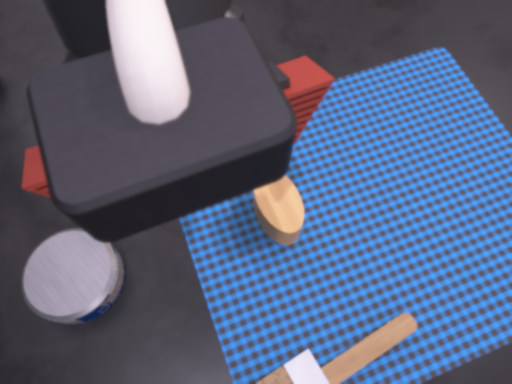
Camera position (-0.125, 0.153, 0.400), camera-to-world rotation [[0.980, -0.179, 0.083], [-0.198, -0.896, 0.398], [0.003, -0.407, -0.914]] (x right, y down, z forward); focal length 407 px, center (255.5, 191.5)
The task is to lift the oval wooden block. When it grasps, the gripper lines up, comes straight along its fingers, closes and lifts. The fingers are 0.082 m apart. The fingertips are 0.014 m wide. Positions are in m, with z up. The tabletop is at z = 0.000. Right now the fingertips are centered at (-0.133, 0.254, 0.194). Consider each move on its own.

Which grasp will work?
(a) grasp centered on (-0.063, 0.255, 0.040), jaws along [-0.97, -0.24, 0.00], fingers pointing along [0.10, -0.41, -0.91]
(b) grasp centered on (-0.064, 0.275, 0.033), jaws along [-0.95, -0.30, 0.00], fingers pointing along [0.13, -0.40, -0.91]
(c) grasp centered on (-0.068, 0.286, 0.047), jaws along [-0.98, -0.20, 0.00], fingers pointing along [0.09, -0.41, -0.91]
(b)

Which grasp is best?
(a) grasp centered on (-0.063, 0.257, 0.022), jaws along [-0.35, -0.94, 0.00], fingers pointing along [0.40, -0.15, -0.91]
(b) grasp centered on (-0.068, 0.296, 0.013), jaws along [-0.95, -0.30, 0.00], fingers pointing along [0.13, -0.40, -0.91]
(b)

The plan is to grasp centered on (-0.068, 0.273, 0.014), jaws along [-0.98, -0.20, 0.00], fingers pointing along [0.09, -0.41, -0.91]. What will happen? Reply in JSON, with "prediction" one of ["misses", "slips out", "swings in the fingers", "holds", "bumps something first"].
{"prediction": "holds"}

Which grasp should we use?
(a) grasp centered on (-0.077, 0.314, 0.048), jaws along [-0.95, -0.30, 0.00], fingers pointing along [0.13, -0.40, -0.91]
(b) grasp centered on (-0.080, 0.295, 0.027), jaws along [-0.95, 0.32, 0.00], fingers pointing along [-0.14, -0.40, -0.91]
(b)
